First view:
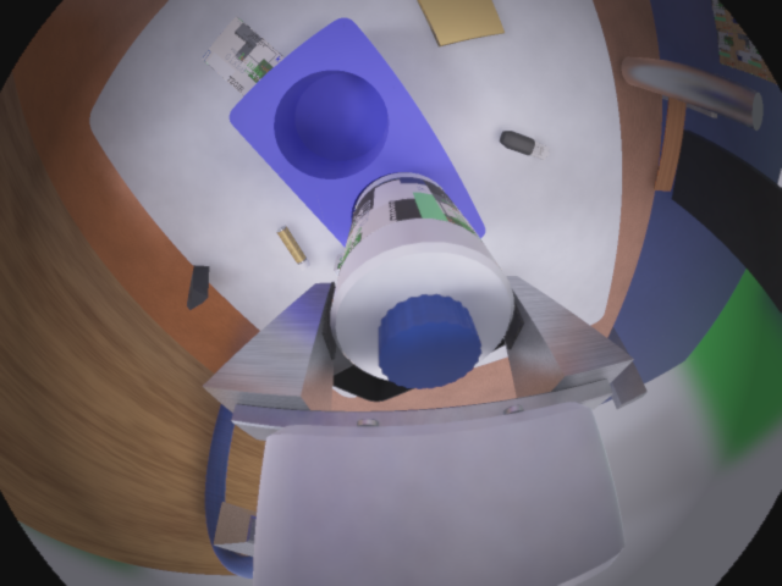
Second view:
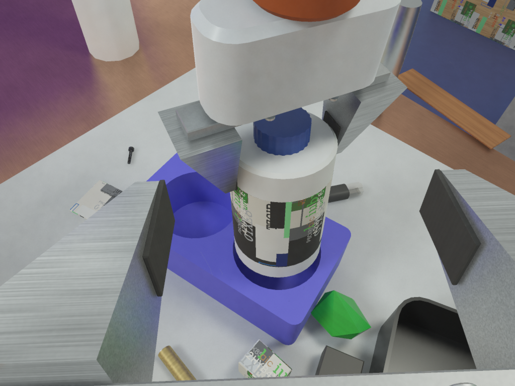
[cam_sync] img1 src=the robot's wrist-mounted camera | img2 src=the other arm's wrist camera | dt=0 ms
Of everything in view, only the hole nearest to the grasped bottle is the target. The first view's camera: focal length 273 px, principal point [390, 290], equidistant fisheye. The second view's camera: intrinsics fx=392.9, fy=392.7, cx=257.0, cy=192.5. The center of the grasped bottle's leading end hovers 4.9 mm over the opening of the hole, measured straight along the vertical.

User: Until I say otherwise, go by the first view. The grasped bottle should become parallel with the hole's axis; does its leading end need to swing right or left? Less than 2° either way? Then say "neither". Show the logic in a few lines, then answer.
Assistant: Leading end at [404, 220]
50 mm back along its center line: [412, 259]
If it were straight, that would be at [411, 270]
The difference has a component of 2.3 px right
At about 2.13 px/mm, that's 2.3 / 2.13 = 1.1 mm
Its back end leans asin(1.1 / 50) = 1° that way, so its leading end points left
Answer: neither
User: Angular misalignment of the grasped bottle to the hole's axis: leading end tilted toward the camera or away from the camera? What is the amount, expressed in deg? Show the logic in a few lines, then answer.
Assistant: If it were straight, the grasped bottle would be seen about 28° from end-on
It's seen about 22° from end-on
Its back end leans 28 - 22 = 6° toward the camera, so its leading end points away from the camera
Answer: away, 6°
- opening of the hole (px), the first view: [401, 220]
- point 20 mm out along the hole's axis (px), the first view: [403, 236]
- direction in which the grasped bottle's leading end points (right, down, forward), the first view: [-0.03, -0.59, 0.81]
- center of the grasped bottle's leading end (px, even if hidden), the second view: [277, 241]
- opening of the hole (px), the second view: [276, 248]
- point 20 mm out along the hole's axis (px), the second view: [278, 234]
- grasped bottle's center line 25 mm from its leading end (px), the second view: [278, 220]
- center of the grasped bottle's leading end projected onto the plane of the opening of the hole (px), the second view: [276, 245]
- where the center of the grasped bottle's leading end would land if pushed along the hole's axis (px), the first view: [403, 216]
